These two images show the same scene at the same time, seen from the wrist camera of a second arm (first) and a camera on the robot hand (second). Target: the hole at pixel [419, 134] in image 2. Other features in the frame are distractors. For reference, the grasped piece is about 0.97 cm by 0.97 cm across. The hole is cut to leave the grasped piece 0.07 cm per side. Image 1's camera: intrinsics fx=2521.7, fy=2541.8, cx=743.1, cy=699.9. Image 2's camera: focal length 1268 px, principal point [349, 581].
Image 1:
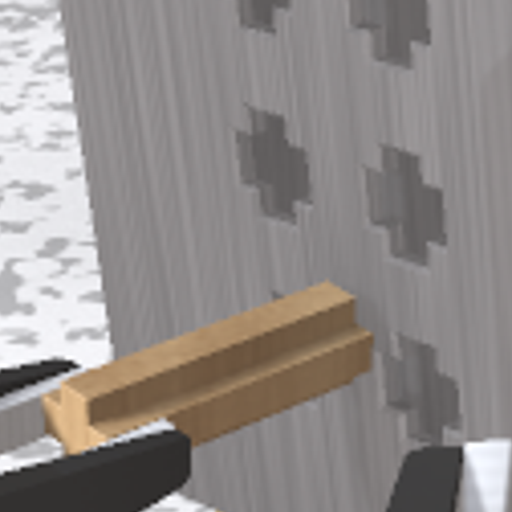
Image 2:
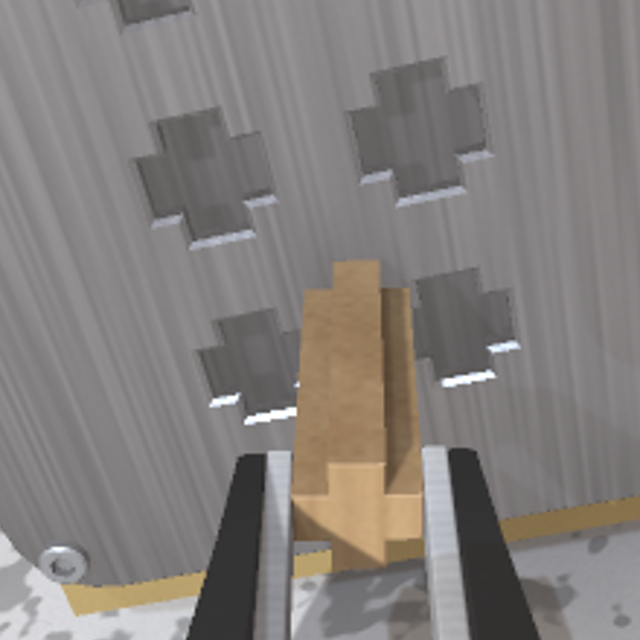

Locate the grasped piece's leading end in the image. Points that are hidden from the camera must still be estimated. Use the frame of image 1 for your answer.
[341, 331]

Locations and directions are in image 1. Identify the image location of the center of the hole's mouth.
[401, 208]

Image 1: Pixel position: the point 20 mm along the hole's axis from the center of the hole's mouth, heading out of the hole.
[242, 267]

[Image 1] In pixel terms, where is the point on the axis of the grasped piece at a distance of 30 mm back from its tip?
[98, 427]

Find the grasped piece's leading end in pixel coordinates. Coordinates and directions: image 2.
[357, 308]

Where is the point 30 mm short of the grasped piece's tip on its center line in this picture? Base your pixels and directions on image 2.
[357, 497]

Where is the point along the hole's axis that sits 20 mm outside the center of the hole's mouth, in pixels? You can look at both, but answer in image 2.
[433, 233]

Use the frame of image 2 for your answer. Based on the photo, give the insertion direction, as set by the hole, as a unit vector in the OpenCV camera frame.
[-0.01, -0.64, 0.77]

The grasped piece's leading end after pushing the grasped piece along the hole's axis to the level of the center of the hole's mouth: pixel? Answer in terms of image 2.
[357, 298]

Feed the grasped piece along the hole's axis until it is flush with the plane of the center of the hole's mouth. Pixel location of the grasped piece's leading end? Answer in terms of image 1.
[355, 325]

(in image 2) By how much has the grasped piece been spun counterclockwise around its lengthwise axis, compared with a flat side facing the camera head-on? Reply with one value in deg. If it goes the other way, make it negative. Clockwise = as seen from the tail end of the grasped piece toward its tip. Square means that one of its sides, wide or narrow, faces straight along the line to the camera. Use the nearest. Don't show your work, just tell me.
+1

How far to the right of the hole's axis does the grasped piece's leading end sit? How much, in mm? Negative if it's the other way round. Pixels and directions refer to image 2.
-6.8

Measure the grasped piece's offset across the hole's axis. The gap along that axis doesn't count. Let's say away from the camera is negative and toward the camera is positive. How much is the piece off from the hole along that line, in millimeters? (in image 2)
-15.1 mm

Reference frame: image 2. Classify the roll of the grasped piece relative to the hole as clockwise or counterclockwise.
clockwise

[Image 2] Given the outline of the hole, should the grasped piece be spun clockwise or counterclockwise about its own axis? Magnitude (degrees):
counterclockwise, 11°

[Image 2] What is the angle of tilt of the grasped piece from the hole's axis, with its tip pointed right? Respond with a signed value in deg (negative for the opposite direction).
+1
